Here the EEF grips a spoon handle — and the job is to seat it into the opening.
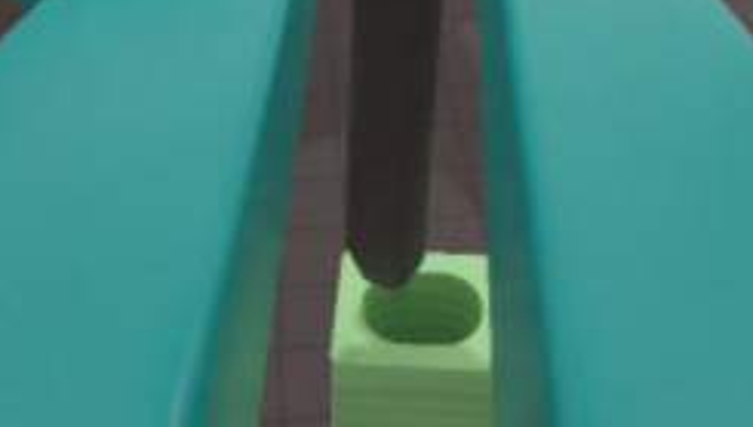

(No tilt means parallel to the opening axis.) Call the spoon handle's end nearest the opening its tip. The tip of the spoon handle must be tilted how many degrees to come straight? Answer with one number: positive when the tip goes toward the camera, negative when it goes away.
+4°
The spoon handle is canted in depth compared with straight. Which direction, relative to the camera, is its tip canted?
Away from the camera
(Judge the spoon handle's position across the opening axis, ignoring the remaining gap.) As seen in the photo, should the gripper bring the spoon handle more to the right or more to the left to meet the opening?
It should bring it more to the right.
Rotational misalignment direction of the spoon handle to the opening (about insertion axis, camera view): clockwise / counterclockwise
clockwise
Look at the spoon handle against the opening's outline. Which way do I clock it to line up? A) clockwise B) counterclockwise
B
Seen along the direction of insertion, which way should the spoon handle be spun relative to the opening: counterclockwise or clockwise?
It should be spun counterclockwise.
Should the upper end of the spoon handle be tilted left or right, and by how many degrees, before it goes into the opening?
Left, 2 degrees
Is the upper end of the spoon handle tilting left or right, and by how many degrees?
Right, 2 degrees
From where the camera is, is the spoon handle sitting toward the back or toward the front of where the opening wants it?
front
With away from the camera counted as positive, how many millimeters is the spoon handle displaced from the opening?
-1.1 mm
